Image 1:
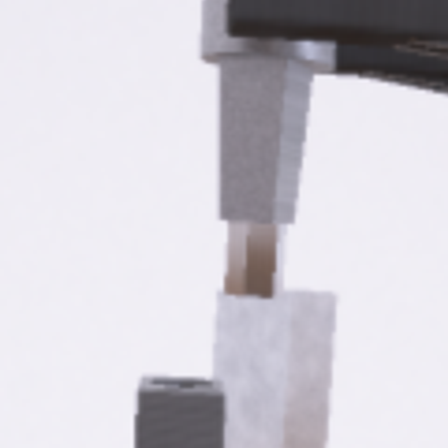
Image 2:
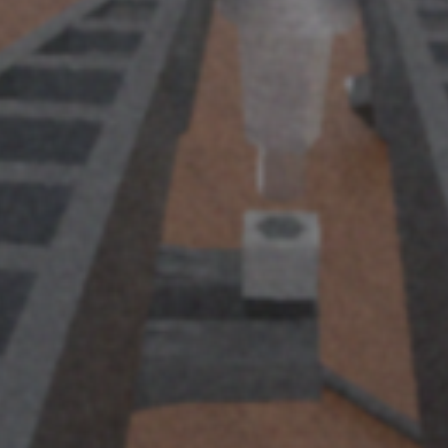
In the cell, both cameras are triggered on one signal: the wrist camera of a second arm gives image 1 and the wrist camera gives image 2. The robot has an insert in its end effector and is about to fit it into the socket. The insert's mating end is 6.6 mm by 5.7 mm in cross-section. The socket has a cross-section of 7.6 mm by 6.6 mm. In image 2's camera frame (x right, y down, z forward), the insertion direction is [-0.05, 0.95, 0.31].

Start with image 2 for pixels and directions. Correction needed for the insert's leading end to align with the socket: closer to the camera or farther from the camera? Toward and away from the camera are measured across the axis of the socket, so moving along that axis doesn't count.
farther

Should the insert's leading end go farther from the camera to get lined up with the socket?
yes

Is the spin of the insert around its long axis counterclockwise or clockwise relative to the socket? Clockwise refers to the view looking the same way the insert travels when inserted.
clockwise

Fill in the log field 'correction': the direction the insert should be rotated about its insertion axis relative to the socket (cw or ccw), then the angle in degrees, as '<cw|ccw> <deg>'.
ccw 21

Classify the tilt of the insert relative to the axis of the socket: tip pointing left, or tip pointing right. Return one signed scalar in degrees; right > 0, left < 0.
0

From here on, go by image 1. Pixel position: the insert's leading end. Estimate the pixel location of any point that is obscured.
[253, 295]

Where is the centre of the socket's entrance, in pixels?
[182, 382]

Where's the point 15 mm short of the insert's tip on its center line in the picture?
[261, 158]

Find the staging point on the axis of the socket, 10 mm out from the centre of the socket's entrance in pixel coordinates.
[186, 292]

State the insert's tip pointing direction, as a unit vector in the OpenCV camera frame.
[-0.06, 0.97, 0.22]

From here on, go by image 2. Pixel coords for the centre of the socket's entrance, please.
[281, 227]

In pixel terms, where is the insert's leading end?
[281, 191]

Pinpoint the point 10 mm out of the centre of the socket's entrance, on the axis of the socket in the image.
[283, 166]

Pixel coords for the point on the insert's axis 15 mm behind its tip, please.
[284, 90]

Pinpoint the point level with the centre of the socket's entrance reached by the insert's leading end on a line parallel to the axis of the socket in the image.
[279, 254]

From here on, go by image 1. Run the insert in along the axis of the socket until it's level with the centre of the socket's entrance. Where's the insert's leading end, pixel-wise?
[247, 386]
